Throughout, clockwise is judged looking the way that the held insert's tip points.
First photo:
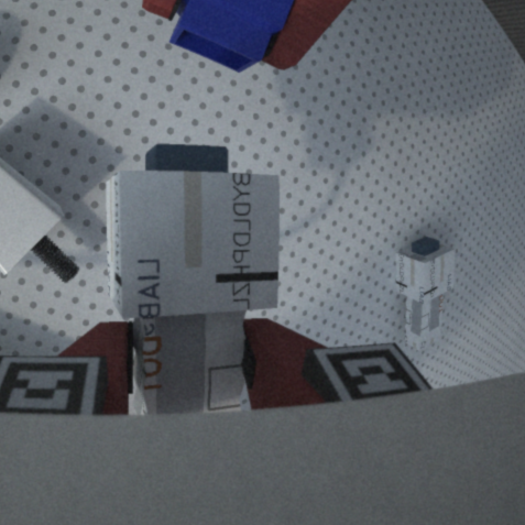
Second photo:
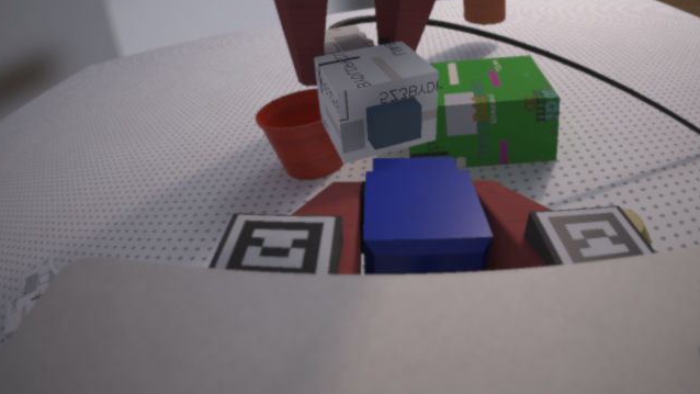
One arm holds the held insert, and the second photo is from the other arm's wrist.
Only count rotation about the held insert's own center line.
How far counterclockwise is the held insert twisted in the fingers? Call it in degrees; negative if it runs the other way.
-10
